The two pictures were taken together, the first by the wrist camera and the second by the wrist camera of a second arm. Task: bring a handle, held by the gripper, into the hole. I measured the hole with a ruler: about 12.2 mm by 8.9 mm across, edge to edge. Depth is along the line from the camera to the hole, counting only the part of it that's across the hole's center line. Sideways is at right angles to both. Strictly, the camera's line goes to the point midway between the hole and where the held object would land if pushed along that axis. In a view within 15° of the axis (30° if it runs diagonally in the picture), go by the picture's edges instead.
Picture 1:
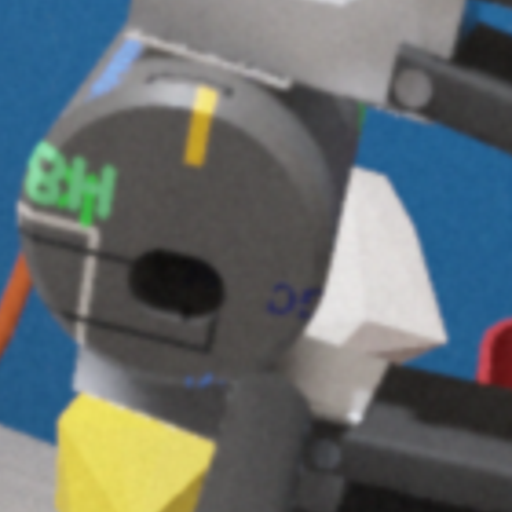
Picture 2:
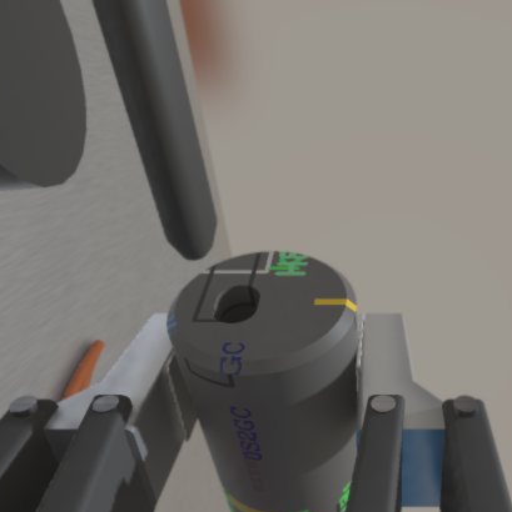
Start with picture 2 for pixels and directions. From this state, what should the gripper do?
Turn the handle 12 degrees counterclockwise, as seen from its tail end. Move the handle 4.3 mm right and 14.3 mm away from the camera. Then guide it straight in.
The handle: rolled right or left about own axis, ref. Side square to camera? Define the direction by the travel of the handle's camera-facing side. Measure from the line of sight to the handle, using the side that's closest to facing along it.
Left
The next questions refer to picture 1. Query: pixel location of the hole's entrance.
[176, 286]
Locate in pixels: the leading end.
[274, 390]
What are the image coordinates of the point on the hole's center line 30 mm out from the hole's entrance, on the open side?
[134, 390]
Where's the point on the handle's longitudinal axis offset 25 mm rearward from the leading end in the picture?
[247, 495]
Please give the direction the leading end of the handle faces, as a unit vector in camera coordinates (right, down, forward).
[0.01, -0.56, 0.83]
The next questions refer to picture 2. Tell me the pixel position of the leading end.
[197, 250]
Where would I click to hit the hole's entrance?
[236, 303]
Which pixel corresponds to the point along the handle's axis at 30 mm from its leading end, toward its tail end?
[143, 49]
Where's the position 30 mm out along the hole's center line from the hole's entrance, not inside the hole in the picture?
[205, 168]
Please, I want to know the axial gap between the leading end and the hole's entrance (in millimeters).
23.5 mm
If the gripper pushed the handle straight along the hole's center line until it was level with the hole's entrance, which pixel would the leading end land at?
[226, 355]
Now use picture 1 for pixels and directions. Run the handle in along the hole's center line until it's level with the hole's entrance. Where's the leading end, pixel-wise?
[294, 310]
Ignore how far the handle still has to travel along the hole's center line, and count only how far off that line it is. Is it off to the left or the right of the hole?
right
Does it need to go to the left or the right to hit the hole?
left
